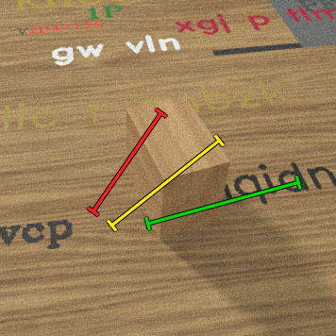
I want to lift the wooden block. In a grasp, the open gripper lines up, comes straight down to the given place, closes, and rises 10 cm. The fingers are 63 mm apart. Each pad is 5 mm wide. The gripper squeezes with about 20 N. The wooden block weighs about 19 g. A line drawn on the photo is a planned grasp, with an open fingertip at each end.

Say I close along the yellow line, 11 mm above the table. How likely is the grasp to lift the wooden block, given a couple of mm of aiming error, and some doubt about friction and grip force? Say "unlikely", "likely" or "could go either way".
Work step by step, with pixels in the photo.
Open fingertips: (111, 225) and (219, 140)
Way in: clear.
The fingers overlap it by 23 mm from their tips.
Width at the pads: 29 mm
Once gripped, the pads press on it about 25° from head-on.
Weight: about 19 g
Center of mass: (172, 166), 1 mm horizontally from the middle of where it's gripped
The pads can hold that.
Answer: likely
